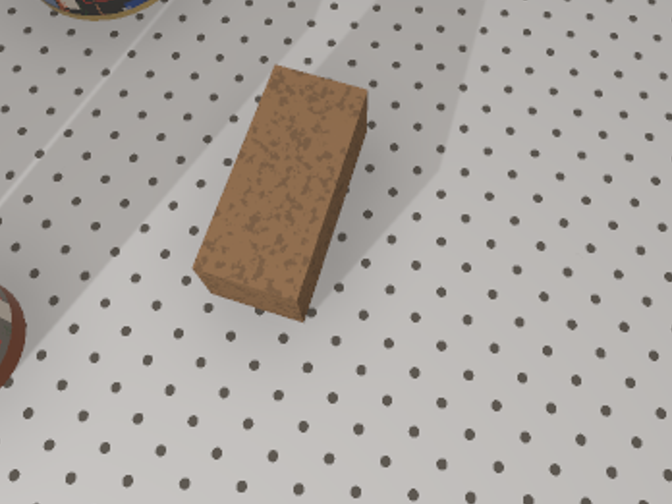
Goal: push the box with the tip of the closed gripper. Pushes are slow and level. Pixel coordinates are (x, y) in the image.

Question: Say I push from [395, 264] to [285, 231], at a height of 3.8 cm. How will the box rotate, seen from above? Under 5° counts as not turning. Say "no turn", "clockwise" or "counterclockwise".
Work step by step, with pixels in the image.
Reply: In the image, it goes mostly left.
The center of mass is at [289, 192]. Projected to the push's height, it's at [286, 178].
The push's line passes below the center of mass.
Pushing left, below the center of mass, turns it clockwise.
Answer: clockwise
